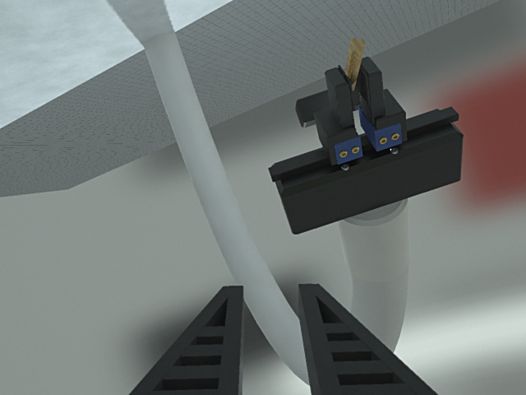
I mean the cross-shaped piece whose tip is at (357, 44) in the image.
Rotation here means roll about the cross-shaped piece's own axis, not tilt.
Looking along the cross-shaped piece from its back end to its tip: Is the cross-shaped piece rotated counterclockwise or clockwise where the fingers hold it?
clockwise
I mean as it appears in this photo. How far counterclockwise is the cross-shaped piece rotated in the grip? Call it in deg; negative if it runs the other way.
12.4
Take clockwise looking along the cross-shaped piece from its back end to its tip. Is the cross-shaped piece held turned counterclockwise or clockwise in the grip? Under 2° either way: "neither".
clockwise
